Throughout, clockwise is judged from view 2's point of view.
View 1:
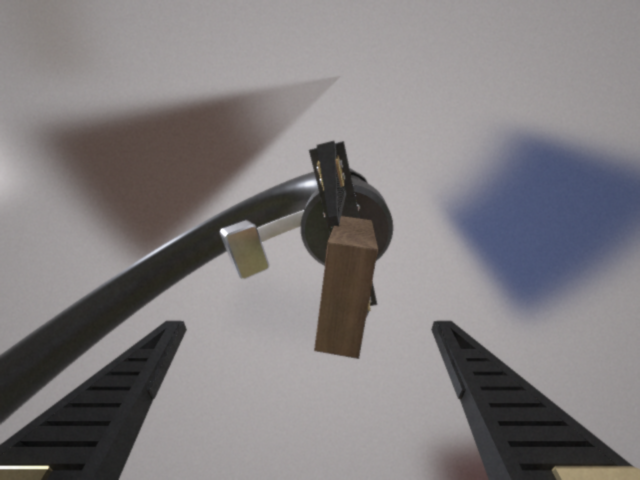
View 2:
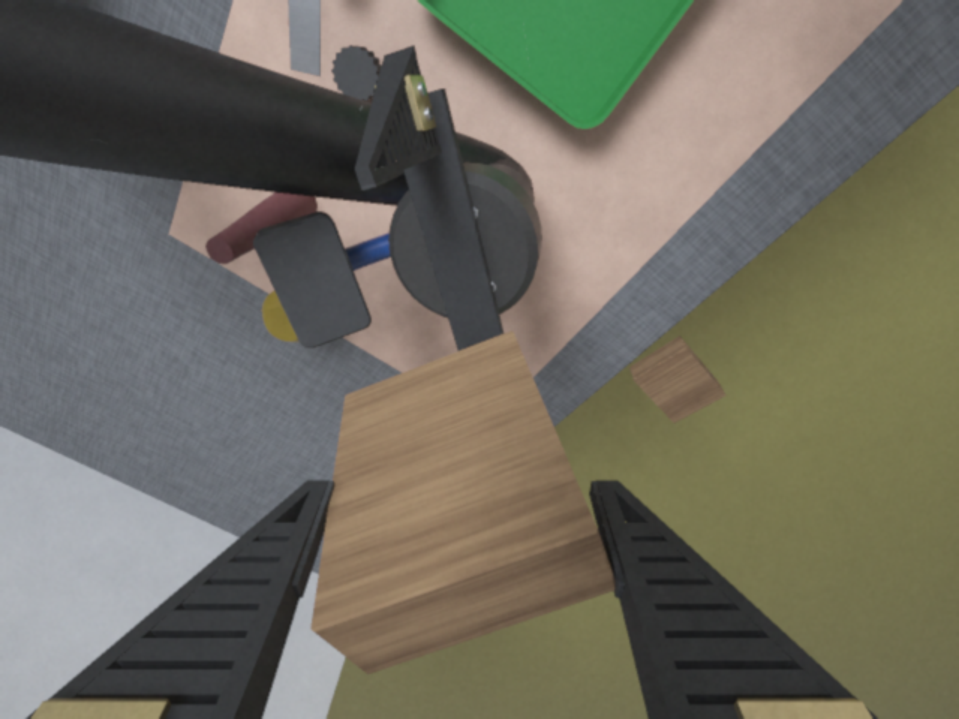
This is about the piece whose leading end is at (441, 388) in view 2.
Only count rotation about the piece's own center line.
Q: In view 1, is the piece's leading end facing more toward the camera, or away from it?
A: toward
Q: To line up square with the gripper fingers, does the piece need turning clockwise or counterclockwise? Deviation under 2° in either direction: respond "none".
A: clockwise
